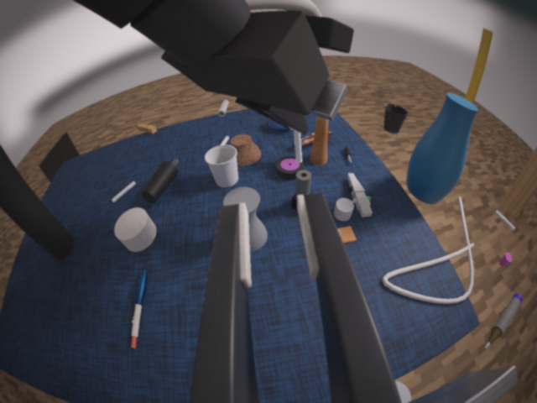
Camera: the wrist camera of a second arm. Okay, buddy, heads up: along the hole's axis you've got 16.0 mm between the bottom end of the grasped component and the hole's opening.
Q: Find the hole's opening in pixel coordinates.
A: (303,174)

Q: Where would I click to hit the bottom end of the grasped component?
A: (299,161)

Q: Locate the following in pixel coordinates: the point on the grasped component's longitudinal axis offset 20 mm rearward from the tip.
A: (297,145)

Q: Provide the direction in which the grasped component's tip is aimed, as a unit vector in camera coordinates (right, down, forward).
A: [0.15, 0.61, 0.78]

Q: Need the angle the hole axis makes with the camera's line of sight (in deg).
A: 49

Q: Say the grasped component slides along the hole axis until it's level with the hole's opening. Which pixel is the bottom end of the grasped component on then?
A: (298,172)

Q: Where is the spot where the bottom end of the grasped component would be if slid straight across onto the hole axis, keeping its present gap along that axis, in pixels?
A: (304,163)

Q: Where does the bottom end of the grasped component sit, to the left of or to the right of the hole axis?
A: Left

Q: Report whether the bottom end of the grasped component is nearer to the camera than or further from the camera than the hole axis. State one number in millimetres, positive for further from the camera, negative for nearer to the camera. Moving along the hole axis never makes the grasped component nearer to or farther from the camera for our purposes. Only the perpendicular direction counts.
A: +3.3

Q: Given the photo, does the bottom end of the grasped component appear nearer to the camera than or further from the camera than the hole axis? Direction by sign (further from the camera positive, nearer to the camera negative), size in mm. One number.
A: +3.3

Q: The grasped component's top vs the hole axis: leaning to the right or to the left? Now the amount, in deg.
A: 4 degrees left

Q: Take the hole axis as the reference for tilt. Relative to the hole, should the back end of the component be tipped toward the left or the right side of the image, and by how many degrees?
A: Toward the right side, 4 degrees
